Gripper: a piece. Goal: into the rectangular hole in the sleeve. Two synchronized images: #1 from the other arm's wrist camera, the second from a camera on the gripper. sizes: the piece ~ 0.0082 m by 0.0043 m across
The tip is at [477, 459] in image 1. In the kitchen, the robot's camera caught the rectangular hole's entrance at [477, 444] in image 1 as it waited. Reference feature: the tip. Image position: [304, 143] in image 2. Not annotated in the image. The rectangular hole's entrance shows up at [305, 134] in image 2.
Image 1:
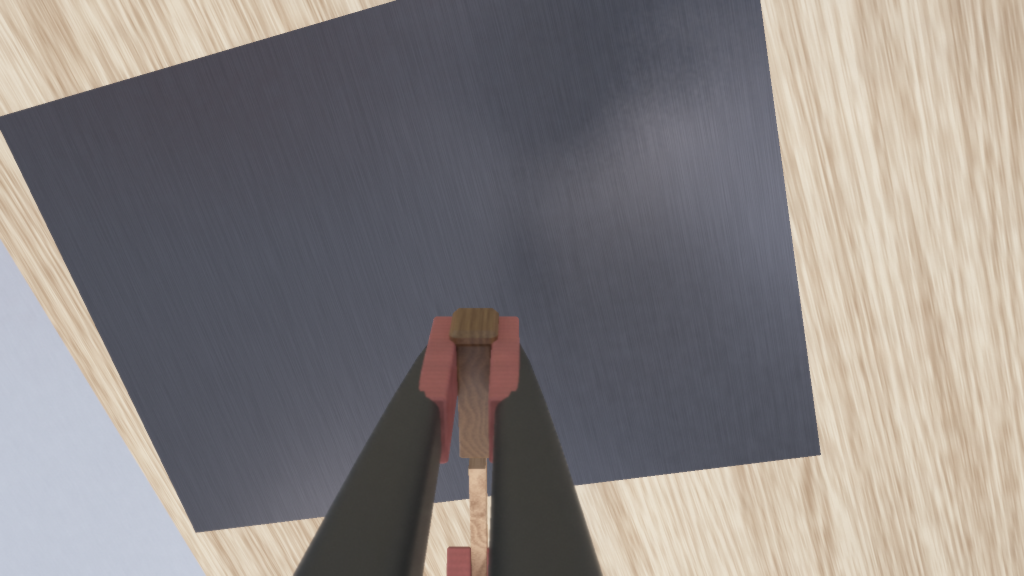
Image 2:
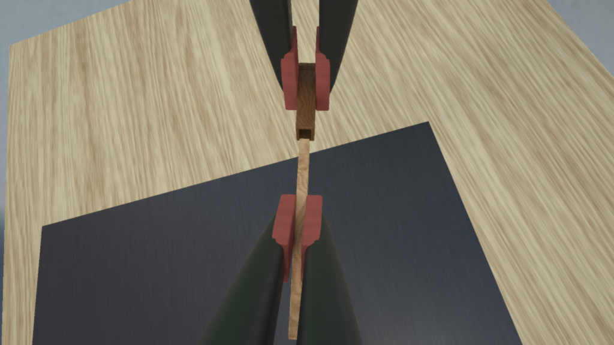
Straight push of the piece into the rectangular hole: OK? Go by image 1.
Yes. It's lined up and straight, so slide it straight in.
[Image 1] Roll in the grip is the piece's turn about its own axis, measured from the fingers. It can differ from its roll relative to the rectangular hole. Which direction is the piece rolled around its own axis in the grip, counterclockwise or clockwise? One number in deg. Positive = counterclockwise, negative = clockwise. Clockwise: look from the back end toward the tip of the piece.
0
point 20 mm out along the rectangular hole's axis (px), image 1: [478, 507]
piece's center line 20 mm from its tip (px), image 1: [479, 521]
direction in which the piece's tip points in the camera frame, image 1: [0.00, -0.92, -0.38]
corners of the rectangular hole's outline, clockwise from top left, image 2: [298, 129], [311, 129], [311, 140], [299, 139]
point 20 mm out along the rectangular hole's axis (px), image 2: [303, 175]
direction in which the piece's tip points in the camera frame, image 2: [0.04, -0.90, 0.43]
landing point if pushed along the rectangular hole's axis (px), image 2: [305, 134]
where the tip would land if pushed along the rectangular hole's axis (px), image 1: [477, 444]
